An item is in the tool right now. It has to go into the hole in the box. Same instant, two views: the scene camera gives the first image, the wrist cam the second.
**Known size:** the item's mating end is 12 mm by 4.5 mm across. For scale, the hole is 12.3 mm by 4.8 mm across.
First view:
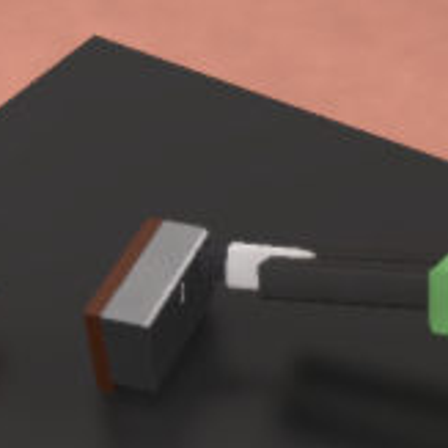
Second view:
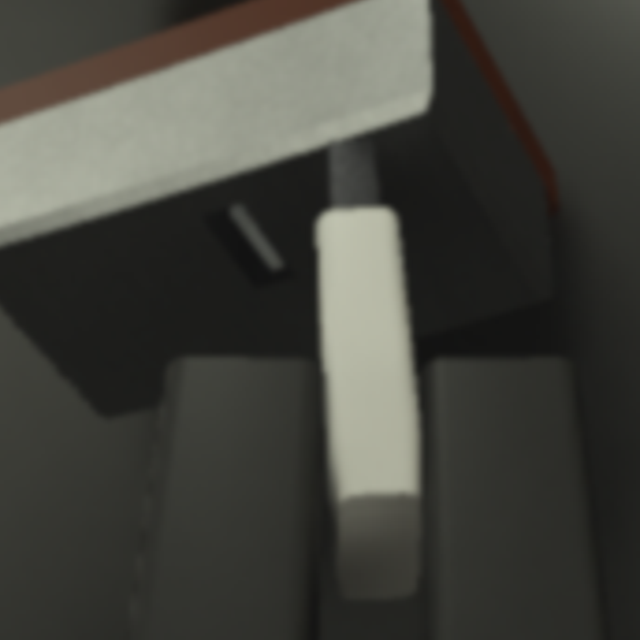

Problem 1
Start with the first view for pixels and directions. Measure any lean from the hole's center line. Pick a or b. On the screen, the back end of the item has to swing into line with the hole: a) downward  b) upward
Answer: a

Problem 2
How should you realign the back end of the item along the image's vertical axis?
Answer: Tilt it down

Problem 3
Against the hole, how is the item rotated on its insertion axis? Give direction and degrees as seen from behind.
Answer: Clockwise 24.7°

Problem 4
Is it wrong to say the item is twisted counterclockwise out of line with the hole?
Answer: Yes

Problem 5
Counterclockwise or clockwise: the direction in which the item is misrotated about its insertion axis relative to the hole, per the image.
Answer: clockwise

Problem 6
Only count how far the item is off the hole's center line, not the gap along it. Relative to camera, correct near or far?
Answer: Near

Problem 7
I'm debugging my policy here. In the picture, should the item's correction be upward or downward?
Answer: Downward

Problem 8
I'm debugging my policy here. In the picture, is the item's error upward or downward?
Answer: Upward

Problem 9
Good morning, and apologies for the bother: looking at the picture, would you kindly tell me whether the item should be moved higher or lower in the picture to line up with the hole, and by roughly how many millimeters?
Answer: Lower, by 13.1 mm

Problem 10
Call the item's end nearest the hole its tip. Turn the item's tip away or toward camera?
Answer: away

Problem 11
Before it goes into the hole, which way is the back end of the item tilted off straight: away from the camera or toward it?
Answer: The back end is tilted 2.1° away from the camera.

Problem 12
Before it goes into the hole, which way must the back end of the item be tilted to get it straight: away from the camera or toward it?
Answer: The back end must be tilted 2.1° toward the camera.
